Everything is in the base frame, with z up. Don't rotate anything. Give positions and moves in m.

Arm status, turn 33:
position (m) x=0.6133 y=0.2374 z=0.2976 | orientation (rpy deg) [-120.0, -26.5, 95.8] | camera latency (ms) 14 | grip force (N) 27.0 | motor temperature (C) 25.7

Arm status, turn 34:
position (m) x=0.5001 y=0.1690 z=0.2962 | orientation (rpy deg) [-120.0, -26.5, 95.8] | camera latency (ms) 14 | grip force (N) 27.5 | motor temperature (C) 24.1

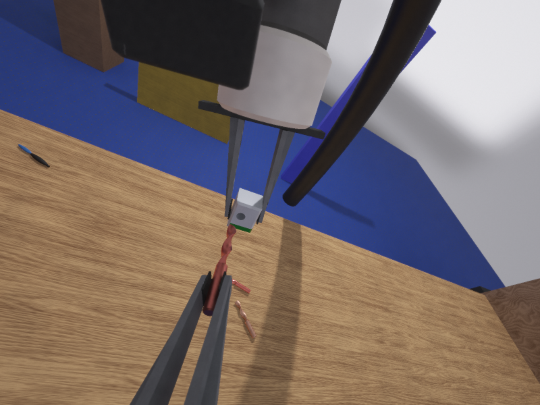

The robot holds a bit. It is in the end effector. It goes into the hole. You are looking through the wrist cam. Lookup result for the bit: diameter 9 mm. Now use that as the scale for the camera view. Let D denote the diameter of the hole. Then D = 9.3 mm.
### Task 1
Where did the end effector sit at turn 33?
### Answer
x=0.6133 y=0.2374 z=0.2976
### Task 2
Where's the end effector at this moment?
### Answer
x=0.5001 y=0.1690 z=0.2962
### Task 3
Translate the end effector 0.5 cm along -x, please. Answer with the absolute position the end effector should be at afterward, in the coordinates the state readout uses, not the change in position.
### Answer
x=0.4951 y=0.1690 z=0.2962
